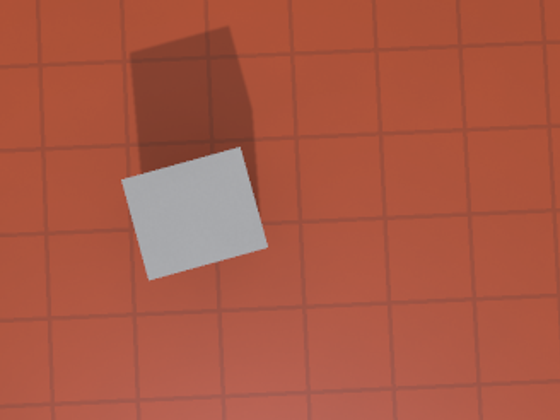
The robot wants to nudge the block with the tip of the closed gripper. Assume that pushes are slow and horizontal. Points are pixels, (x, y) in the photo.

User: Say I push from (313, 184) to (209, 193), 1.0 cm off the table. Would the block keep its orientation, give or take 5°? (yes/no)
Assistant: no
